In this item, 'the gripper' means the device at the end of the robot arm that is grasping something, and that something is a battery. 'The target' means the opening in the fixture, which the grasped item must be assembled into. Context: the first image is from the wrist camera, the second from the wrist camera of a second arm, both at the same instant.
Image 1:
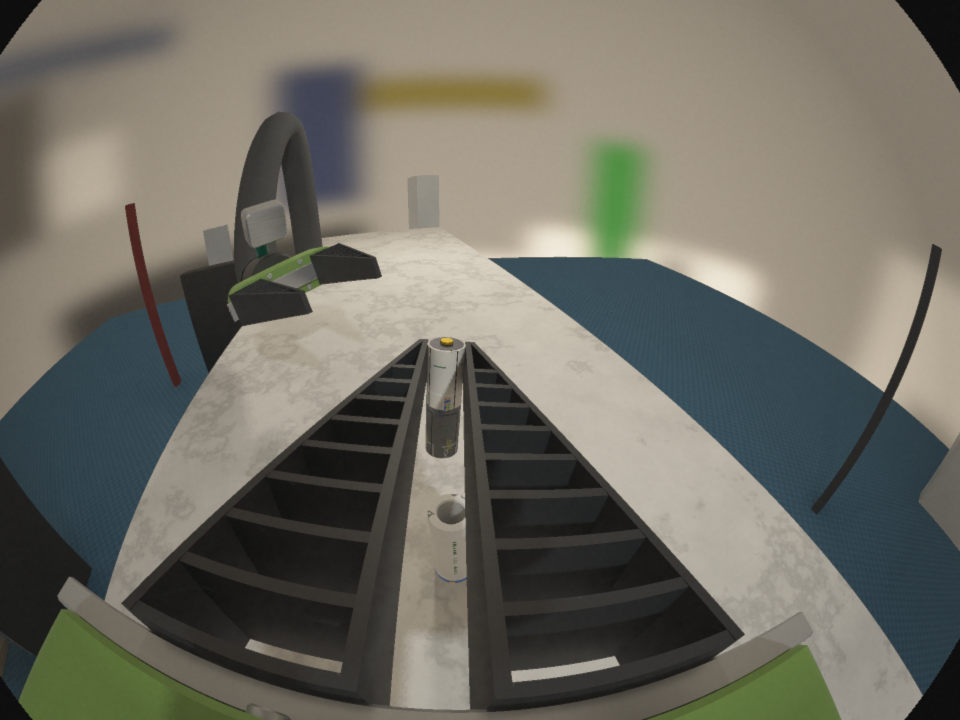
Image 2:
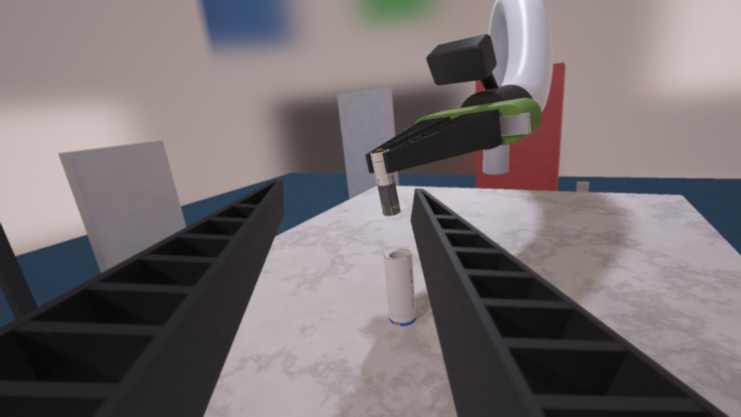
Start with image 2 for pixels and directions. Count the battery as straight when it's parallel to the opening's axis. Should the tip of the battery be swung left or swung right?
It should be swung left.
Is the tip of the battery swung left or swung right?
It's swung right.
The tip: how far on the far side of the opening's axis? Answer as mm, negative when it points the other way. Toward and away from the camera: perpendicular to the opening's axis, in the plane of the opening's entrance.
-7
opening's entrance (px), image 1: (451, 511)
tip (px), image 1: (441, 448)
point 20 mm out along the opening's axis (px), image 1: (450, 487)
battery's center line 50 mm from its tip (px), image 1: (446, 343)
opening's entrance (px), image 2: (397, 254)
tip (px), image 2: (392, 213)
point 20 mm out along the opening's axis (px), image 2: (395, 232)
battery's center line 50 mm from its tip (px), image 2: (379, 151)
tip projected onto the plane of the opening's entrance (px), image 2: (395, 257)
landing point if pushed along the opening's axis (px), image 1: (444, 502)
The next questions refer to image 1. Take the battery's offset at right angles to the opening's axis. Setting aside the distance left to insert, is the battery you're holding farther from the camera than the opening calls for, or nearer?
Farther
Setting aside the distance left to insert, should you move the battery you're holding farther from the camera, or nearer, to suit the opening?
Nearer
